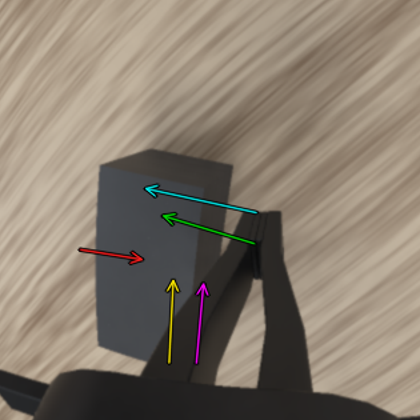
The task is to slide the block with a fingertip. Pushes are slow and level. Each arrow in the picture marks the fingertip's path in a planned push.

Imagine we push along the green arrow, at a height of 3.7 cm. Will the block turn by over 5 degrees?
Yes.

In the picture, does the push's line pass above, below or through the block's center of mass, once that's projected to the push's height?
Above it

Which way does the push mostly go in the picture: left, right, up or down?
left
